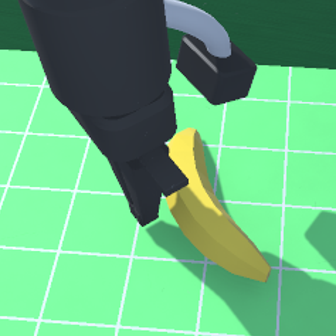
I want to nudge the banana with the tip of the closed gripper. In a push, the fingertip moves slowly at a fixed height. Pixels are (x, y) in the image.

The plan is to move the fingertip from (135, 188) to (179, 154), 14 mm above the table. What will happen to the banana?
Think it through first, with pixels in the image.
In the image, it goes mostly right.
The center of mass is at (200, 201).
The push's line passes above the center of mass.
Pushing right, above the center of mass, turns it clockwise.
Answer: It slides, and turns clockwise by about 20° (seen from above).
